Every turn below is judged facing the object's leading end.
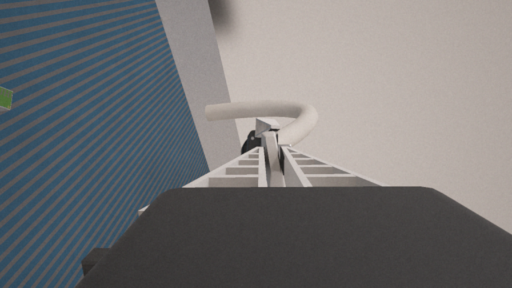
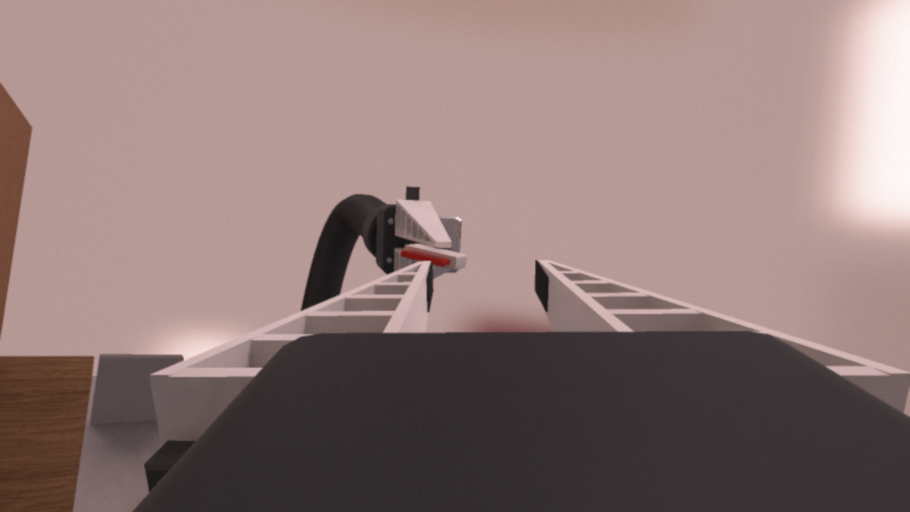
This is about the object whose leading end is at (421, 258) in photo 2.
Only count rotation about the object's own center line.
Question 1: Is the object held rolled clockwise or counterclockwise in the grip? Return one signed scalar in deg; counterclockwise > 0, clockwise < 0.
-7
